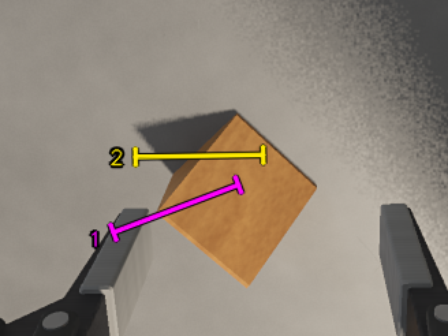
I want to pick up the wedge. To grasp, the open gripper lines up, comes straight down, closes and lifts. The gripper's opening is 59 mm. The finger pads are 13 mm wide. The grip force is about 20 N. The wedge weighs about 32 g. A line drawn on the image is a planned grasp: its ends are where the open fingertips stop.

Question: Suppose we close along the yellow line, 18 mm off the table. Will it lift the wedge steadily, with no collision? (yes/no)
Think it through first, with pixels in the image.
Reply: Open fingertips: (135, 156) and (263, 154)
Way in: clear.
The fingers overlap it by 7 mm from their tips.
They meet a corner or a slope.
That's too steep for friction to hold.
Answer: no
